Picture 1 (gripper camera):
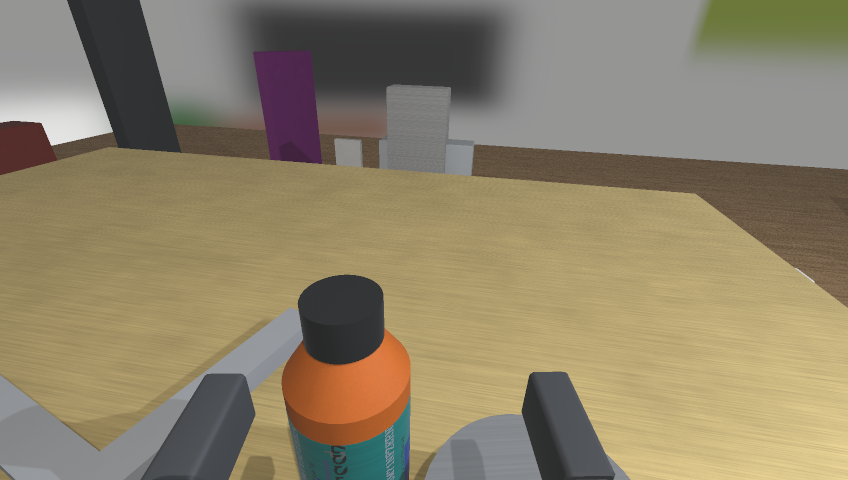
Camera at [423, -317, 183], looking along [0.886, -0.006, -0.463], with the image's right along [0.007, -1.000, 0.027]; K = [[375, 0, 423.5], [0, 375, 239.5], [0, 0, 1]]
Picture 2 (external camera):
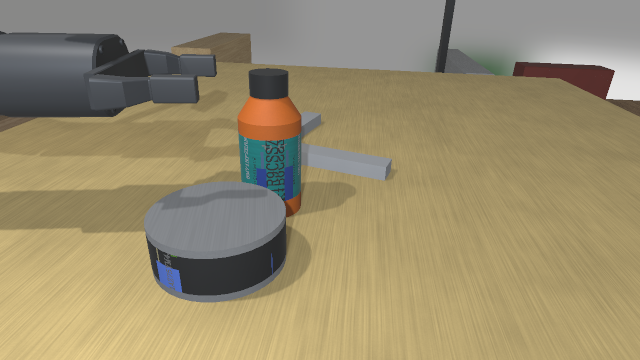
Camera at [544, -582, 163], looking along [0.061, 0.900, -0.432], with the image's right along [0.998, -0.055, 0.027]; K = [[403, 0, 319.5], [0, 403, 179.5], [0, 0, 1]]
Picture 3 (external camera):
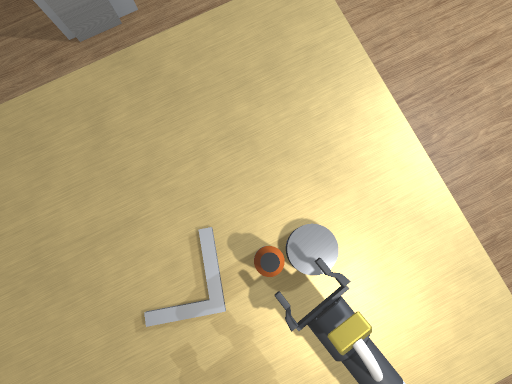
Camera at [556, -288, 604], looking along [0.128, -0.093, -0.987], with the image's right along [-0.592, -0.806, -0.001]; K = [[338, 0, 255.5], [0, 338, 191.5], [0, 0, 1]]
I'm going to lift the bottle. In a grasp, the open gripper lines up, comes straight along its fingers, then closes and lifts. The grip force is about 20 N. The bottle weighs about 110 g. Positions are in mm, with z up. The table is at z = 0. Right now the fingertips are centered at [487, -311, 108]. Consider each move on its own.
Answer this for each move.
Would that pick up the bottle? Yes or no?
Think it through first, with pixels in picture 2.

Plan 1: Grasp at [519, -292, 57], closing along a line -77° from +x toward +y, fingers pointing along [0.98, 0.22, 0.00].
Open fingertips: [256, 126] and [269, 156]
Their height above the table: 57 mm
Way in: clear.
The fingers overlap it by 17 mm from their tips.
Width at the pads: 44 mm
Once gripped, the pads press on it about 20° from head-on.
Weight: about 110 g
Center of mass: [270, 152]
The pads can hold that.
Answer: Yes

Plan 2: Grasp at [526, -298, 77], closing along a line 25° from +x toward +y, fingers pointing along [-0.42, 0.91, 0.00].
Open fingertips: [225, 122] and [310, 111]
Their height above the table: 77 mm
Way in: clear.
The fingers overlap it by 17 mm from their tips.
Width at the pads: 44 mm
Once gripped, the pads press on it about 20° from head-on.
Weight: about 110 g
Center of mass: [270, 152]
The pads can hold that.
Answer: Yes
